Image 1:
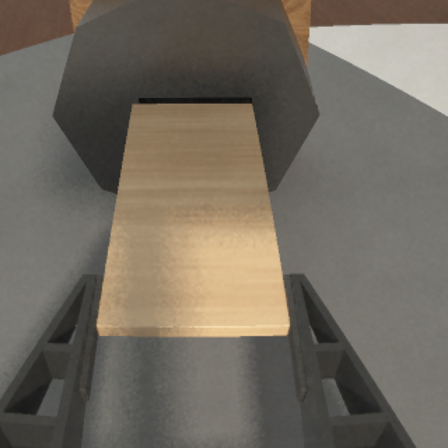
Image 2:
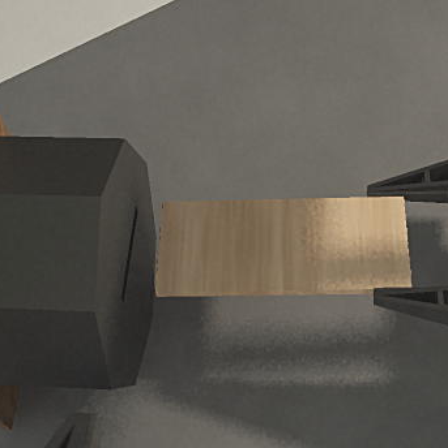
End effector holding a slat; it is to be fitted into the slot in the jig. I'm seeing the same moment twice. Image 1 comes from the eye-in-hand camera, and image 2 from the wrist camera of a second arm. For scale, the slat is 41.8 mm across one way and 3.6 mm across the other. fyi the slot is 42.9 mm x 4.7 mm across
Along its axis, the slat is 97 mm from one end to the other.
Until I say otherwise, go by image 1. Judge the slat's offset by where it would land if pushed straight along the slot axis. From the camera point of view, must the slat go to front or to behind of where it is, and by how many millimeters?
To behind, 5 mm
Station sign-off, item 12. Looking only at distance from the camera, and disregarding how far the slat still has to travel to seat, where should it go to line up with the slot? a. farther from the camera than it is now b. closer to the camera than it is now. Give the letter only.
a
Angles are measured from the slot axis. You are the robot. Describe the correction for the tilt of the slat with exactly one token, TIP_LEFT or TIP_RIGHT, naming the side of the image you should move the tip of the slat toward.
TIP_RIGHT
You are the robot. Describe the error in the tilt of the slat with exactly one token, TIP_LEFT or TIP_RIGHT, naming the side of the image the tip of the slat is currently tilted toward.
TIP_LEFT
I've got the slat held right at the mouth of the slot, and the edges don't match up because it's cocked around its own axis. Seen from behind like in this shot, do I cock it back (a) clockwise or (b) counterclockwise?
b
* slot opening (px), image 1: (195, 103)
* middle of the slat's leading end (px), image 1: (192, 107)
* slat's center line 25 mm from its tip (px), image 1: (192, 147)
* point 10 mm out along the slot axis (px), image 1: (194, 116)
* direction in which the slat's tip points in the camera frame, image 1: [0.03, -0.63, 0.78]
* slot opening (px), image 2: (129, 252)
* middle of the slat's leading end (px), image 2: (159, 247)
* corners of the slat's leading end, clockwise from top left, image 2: (162, 201), (163, 206), (156, 296), (154, 292)
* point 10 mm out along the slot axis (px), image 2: (154, 253)
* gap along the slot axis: 13 mm
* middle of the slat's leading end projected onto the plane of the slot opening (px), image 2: (127, 246)
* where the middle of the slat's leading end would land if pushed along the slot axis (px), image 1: (194, 90)
